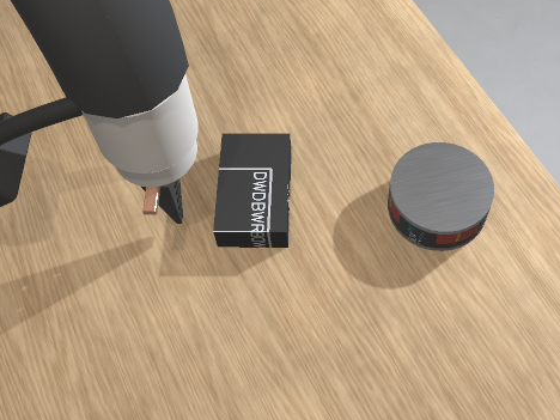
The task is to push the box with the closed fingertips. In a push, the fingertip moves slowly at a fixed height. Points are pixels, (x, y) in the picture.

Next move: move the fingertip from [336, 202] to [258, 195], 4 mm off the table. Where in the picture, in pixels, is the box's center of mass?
[254, 189]

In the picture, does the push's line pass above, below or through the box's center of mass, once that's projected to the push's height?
Through it

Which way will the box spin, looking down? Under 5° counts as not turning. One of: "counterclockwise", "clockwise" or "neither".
neither
